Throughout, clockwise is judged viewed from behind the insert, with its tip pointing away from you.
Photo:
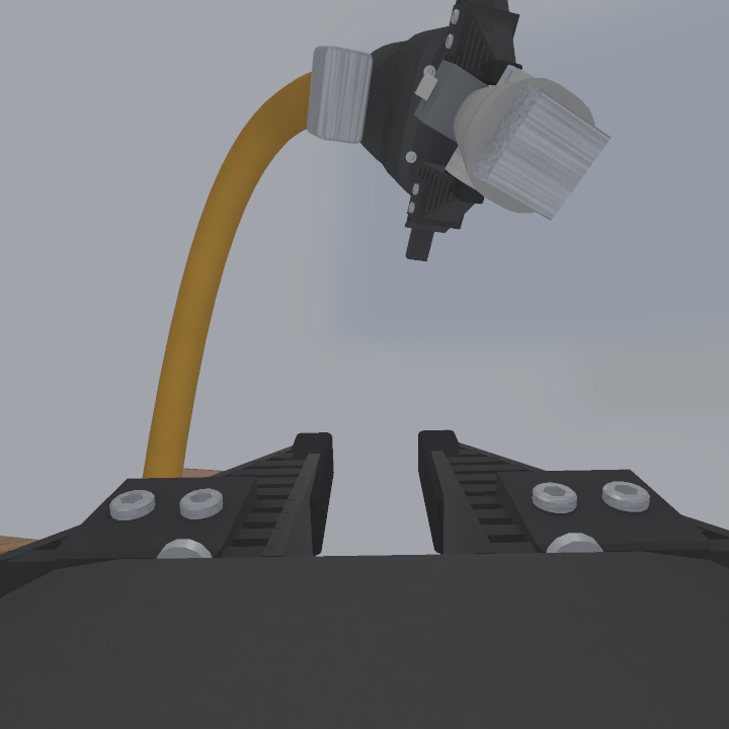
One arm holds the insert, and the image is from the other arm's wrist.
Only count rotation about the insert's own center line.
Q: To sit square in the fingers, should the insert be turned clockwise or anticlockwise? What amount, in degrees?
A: 17 deg clockwise
